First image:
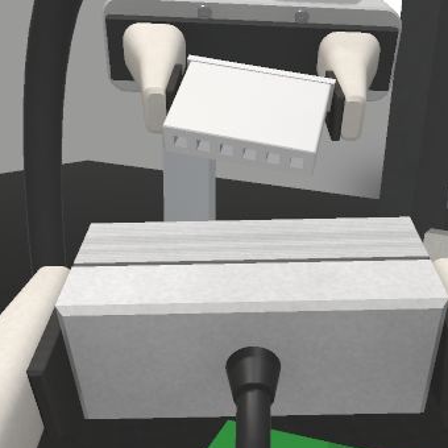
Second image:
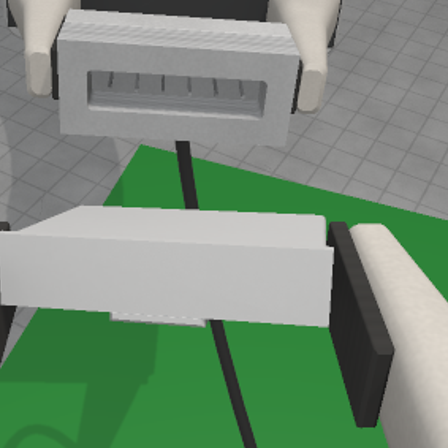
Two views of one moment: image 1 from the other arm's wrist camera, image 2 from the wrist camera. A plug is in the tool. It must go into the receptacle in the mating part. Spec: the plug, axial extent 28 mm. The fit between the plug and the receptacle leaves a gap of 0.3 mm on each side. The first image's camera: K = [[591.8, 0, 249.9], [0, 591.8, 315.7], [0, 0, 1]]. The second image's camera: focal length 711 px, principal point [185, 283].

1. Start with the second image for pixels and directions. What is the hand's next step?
Tilt the plug's rear end 10.9° right and 22.7° away from the camera, pivoting on its leading end. Twist it 5.2° clockwise, as seen from its rear end. Shift the plug 2.8 mm left. Then slide it straight in.

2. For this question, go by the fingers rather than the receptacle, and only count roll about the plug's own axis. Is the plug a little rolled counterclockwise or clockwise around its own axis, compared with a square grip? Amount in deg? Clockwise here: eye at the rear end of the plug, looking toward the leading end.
Clockwise, 0.6°
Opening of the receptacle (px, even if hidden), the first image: [251, 275]
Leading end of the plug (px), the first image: [237, 152]
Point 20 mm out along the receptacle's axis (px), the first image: [250, 221]
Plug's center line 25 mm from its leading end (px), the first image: [258, 89]
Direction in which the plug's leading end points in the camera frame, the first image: [-0.21, 0.83, -0.51]
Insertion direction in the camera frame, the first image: [0.01, 0.60, -0.80]
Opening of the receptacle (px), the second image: [176, 95]
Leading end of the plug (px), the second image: [197, 236]
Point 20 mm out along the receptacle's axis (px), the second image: [177, 133]
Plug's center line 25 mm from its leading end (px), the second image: [162, 272]
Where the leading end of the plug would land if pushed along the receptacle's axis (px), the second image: [189, 96]
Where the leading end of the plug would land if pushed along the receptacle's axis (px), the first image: [235, 276]
